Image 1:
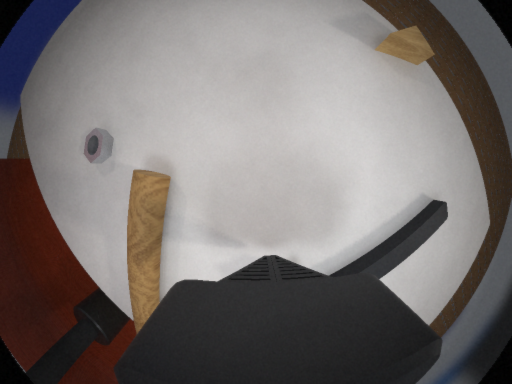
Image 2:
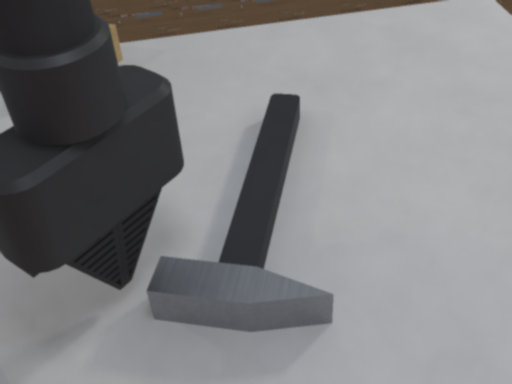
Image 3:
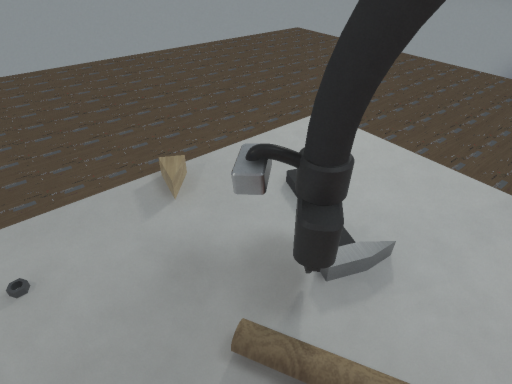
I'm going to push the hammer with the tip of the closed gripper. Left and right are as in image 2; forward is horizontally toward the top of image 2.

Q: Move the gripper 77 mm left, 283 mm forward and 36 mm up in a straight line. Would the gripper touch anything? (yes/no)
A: no
